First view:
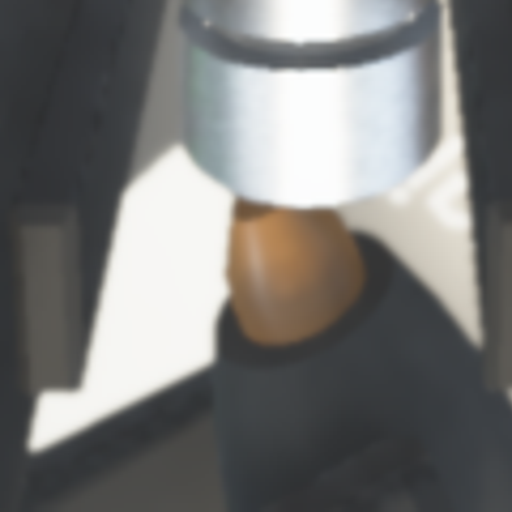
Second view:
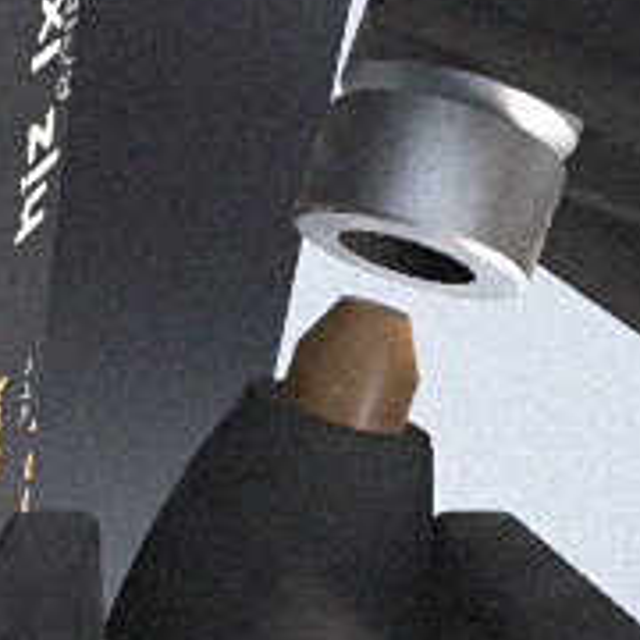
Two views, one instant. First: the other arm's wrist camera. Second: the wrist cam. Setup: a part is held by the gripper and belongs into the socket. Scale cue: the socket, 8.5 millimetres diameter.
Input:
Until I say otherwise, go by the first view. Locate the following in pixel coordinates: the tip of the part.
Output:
(262, 196)
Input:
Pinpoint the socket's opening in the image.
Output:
(313, 135)
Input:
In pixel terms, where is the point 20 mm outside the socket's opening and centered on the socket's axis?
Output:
(318, 463)
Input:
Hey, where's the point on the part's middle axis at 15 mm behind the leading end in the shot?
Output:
(355, 422)
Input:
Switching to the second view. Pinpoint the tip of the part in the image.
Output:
(376, 306)
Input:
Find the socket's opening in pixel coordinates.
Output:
(406, 257)
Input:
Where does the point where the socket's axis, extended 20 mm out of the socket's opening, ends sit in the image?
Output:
(297, 577)
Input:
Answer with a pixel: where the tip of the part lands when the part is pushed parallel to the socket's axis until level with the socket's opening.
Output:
(398, 242)
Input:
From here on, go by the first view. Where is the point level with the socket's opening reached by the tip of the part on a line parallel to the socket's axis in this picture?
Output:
(261, 130)
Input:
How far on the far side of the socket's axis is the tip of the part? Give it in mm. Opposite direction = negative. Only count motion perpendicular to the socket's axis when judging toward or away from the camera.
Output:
1
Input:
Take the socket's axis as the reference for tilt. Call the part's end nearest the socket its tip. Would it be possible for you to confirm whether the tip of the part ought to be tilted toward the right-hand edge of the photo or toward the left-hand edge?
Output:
It ought to be tilted toward the right-hand edge.
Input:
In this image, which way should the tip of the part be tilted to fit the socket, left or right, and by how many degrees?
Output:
Right, 20 degrees
